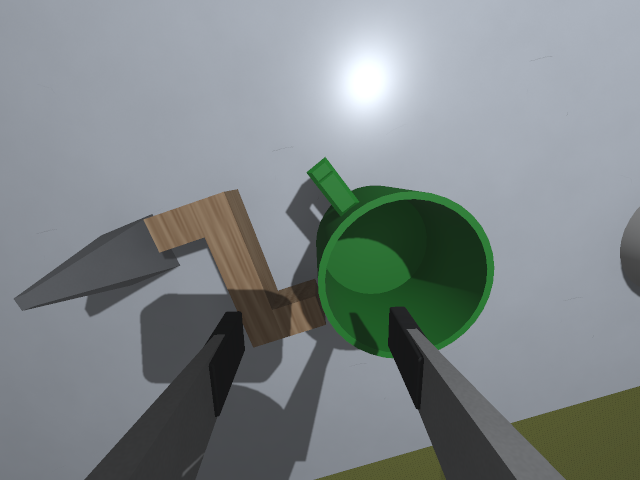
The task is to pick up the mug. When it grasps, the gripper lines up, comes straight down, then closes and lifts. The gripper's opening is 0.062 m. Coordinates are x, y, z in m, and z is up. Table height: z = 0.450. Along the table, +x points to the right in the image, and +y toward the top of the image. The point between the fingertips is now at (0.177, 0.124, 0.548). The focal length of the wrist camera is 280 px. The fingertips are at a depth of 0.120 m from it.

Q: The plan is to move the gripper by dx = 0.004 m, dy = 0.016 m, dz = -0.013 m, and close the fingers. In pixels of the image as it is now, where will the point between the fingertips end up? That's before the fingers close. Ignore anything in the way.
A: (324, 283)

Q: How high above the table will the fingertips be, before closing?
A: 0.085 m

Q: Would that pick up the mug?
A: No
